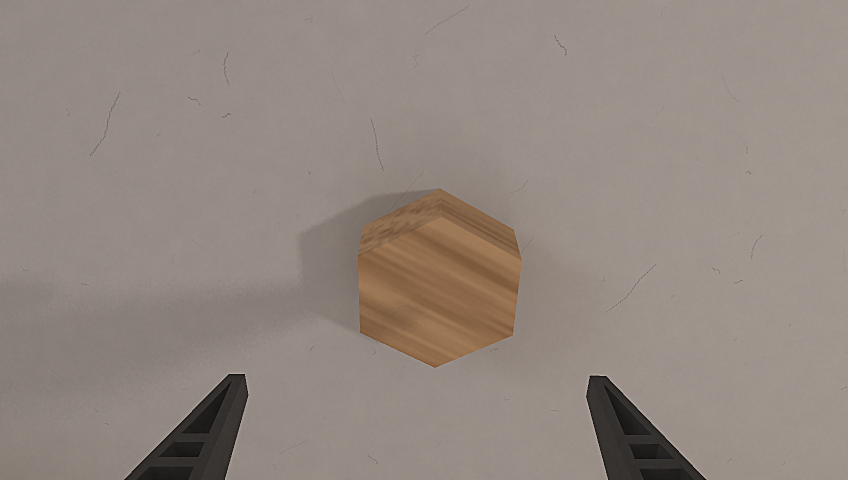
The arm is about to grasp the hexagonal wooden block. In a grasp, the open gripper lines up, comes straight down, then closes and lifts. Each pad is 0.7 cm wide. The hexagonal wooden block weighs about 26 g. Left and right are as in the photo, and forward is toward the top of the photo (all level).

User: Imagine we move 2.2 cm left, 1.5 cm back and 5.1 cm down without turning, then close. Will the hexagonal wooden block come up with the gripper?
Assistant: No.
